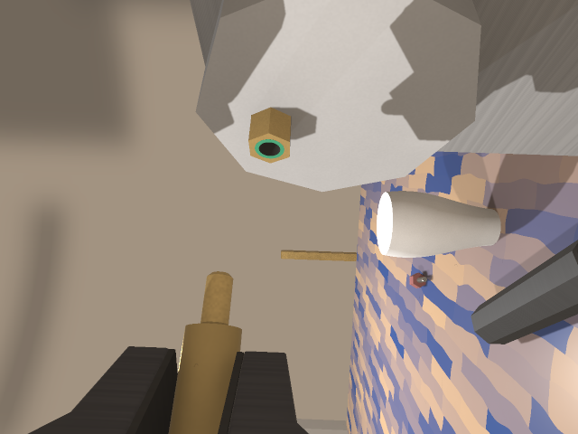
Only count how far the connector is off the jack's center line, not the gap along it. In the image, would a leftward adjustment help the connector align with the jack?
No

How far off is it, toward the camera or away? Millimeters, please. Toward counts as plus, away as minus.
+6 mm

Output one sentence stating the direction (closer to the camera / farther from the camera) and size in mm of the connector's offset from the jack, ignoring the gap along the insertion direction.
The connector is 6 mm closer to the camera.

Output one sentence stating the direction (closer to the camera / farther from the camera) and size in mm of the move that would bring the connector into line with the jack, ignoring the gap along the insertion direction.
Move it 6 mm farther from the camera.

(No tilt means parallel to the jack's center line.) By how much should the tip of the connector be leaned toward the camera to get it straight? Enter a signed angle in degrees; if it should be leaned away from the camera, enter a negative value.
-2°

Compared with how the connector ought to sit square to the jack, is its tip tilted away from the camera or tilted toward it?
Toward it

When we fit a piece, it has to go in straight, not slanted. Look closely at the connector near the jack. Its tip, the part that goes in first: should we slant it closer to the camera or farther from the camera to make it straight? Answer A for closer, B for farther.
B
